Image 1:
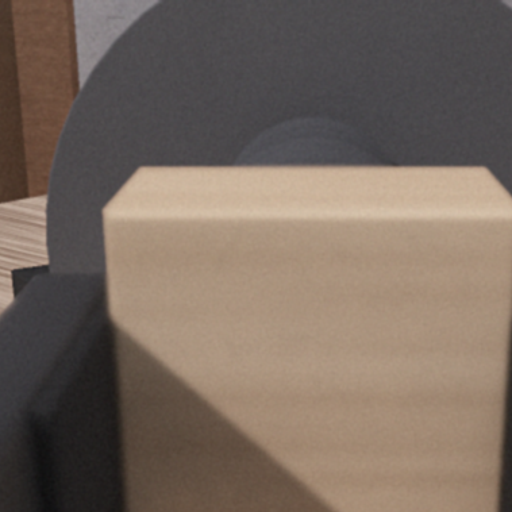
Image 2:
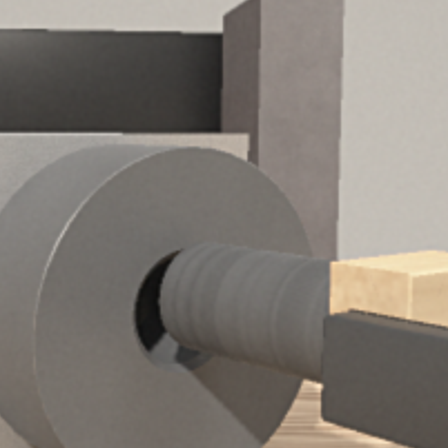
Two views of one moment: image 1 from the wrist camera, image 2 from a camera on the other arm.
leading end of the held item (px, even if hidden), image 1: (312, 206)
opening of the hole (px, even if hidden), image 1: (316, 230)
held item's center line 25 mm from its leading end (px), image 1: (312, 248)
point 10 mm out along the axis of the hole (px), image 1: (312, 246)
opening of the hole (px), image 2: (184, 311)
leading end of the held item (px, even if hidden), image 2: (197, 294)
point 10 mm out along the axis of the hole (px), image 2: (209, 317)
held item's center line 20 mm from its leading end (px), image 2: (255, 306)
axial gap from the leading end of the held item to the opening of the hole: 5.5 mm
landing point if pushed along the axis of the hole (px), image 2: (184, 291)
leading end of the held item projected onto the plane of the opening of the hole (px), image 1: (315, 198)
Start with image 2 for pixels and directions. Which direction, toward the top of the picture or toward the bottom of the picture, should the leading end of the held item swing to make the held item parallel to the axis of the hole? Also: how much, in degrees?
1° up
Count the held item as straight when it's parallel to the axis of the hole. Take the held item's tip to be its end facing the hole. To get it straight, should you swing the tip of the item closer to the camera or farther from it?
farther
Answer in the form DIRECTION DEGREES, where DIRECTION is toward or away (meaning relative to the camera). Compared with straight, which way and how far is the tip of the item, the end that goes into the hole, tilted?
toward 4
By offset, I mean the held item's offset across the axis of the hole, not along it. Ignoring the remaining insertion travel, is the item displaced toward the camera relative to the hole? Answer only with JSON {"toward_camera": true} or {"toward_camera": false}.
{"toward_camera": true}
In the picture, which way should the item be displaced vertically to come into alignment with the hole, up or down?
Down
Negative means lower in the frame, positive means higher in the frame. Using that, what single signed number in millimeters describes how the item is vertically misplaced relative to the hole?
+4.7 mm
